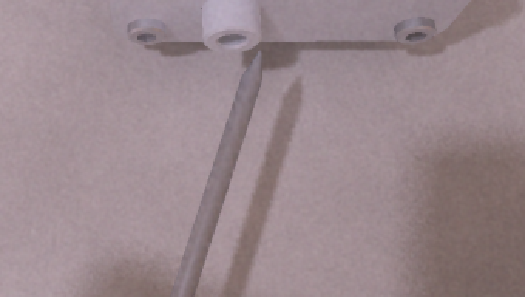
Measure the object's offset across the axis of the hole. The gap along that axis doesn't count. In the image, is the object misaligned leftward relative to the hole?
No
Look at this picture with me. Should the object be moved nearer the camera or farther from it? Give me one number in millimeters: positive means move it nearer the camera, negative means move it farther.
-1.5 mm
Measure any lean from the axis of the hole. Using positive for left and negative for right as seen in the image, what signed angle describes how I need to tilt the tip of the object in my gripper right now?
19°
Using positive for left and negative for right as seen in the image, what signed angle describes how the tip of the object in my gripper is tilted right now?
-19°
